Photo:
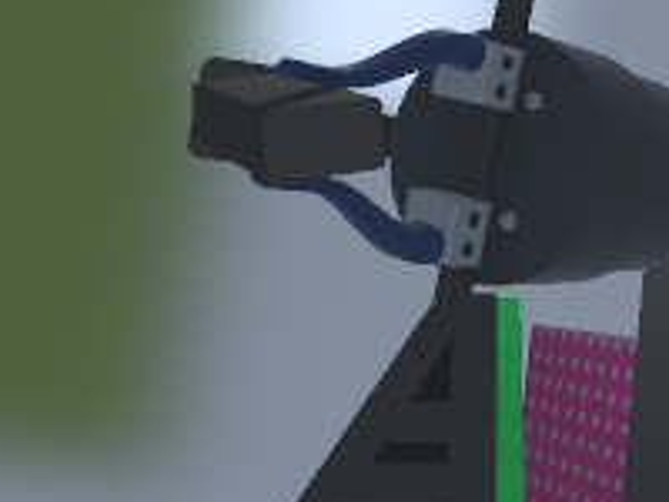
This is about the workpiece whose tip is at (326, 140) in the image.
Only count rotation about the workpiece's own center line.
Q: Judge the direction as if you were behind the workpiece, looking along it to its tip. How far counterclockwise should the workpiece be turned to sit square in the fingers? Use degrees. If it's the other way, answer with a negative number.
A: 18
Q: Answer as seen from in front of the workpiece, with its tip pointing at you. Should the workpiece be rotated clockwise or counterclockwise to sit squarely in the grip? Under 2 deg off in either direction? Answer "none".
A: clockwise
